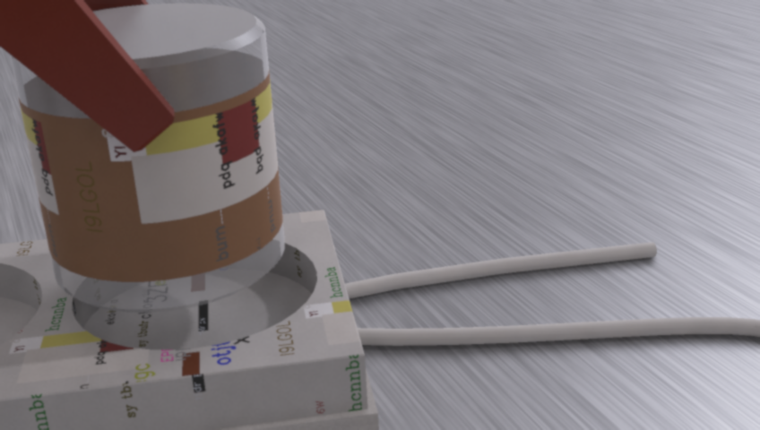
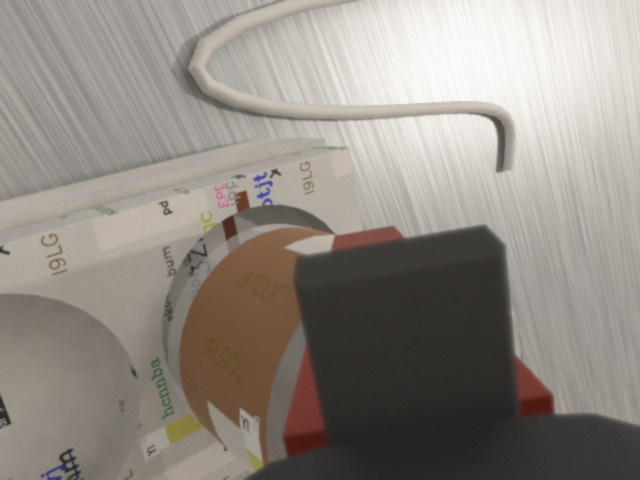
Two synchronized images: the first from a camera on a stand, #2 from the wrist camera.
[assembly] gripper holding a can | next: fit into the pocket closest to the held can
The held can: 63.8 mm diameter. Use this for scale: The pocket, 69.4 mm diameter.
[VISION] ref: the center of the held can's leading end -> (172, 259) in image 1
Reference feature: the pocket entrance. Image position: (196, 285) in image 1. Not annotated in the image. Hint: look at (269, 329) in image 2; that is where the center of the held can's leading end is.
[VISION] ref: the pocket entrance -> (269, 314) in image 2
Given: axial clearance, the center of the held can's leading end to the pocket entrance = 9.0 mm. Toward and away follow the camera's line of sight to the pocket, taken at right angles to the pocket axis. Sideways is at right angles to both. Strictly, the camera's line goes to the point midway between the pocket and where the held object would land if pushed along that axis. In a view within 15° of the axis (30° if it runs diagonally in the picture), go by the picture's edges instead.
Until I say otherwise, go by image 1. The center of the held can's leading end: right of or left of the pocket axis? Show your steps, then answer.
Leading end at (172, 259), pocket at (196, 285)
Gap along the axis ≈ 9.0 mm
Pushed straight in, it lands at (176, 287)
Its miss has a component of 20.0 px left
Scale that way ≈ 3.56 px/mm
Offset = 20.0 / 3.56 = 5.6 mm
Answer: Left
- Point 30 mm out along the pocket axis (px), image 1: (183, 188)
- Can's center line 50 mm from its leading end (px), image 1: (147, 88)
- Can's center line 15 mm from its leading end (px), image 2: (296, 344)
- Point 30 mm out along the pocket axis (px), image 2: (325, 342)
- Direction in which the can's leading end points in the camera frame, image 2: [-0.58, -0.15, 0.80]
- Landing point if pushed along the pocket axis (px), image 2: (254, 321)
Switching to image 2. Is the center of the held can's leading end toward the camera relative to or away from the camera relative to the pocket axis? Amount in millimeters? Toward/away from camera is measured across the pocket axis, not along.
Toward, 3.9 mm
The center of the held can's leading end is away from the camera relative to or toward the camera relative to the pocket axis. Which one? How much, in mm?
Toward, 3.9 mm
